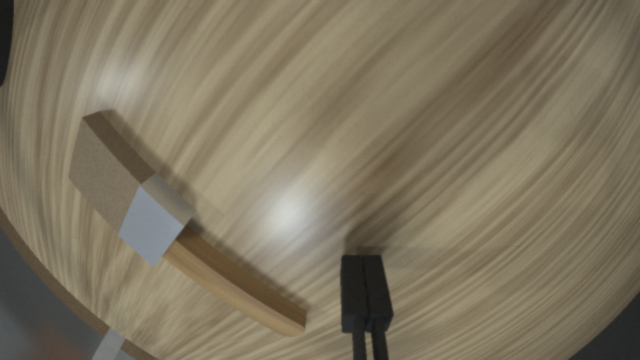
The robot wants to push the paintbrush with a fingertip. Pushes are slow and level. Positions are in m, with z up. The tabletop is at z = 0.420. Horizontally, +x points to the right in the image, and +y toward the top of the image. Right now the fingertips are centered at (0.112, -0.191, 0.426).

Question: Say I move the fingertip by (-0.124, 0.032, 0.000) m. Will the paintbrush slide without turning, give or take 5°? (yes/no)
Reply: no
